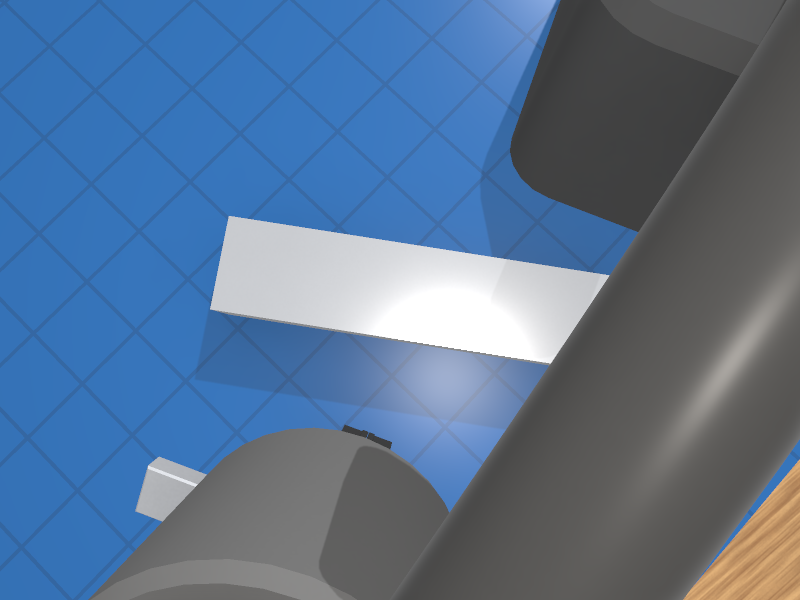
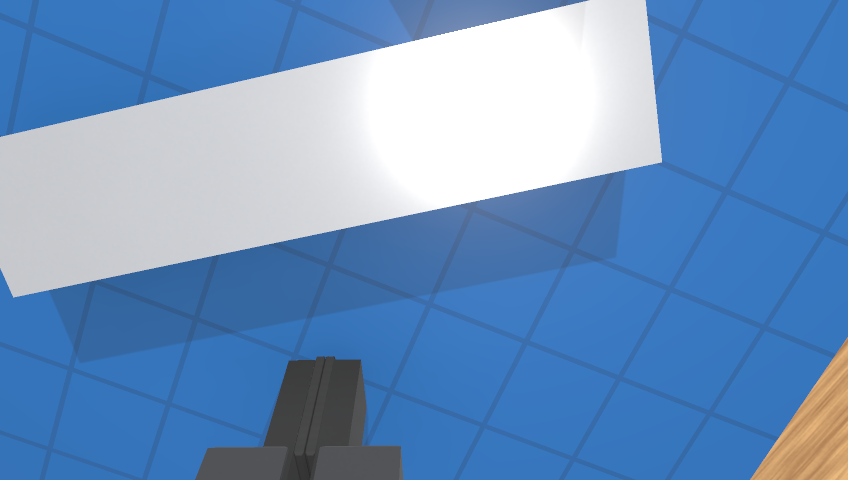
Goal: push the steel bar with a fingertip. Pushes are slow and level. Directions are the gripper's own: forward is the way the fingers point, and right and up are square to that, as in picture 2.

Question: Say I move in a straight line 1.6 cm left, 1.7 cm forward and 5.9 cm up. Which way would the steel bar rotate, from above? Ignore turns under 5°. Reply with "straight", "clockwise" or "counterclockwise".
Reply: clockwise

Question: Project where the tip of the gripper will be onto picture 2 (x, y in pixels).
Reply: [240, 137]

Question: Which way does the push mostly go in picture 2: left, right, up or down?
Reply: up

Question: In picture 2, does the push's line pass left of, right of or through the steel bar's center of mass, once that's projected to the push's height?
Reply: Left of it
